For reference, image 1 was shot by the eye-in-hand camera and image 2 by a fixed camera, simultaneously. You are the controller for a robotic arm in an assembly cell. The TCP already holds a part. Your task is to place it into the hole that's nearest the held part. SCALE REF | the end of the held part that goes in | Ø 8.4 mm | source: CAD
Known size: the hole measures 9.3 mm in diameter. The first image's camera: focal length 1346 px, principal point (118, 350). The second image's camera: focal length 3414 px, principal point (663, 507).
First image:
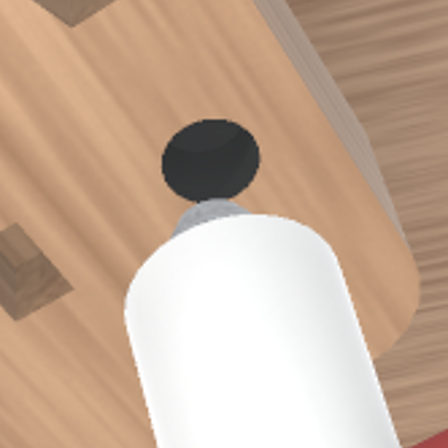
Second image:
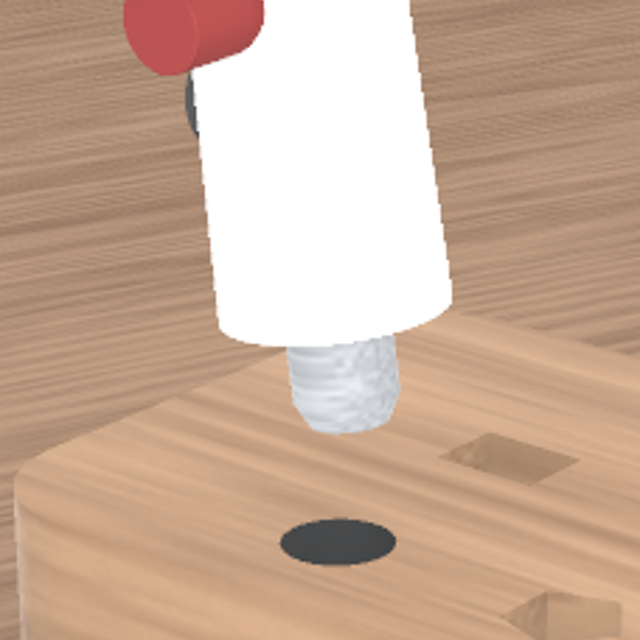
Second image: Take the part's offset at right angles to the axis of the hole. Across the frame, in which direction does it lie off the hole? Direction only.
right
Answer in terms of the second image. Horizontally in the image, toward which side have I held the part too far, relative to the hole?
The right.
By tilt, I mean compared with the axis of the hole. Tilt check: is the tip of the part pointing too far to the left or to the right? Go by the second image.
right
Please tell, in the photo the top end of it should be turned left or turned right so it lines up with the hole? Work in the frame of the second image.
right
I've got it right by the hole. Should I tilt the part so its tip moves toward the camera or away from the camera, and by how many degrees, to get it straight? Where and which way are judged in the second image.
Tip away from the camera, 4°
